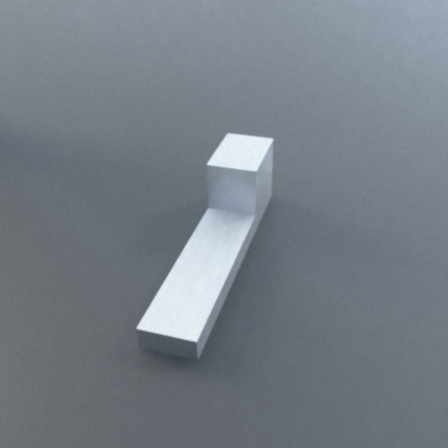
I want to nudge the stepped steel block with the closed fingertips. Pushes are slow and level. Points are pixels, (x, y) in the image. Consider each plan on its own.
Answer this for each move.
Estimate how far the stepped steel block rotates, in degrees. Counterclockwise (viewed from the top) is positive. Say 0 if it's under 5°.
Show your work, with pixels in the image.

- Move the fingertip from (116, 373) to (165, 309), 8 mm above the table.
Center of mass: (226, 216)
The line of the push goes through the center of mass.
That leaves almost no lever to turn it.
Answer: 0

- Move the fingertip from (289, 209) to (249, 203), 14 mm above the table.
Center of mass: (226, 216)
Looking along the push, its line passes 23 mm right of the center of mass.
Pushing on the right turns it counterclockwise.
Answer: 12

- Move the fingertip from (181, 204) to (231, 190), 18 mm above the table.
Center of mass: (226, 216)
Looking along the push, its line passes 26 mm left of the center of mass.
Pushing on the left turns it clockwise.
Answer: -15

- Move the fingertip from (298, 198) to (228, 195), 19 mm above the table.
Center of mass: (226, 216)
Looking along the push, its line passes 22 mm right of the center of mass.
Pushing on the right turns it counterclockwise.
Answer: 19
